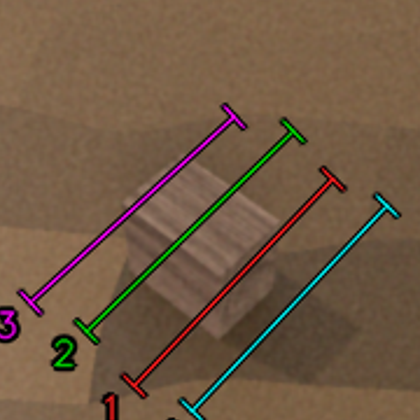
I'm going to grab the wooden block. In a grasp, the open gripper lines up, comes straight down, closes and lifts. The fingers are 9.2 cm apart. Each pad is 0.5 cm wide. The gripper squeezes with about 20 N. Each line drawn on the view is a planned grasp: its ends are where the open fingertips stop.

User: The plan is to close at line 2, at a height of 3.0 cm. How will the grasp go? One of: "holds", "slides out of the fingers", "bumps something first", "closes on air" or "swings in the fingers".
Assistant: holds
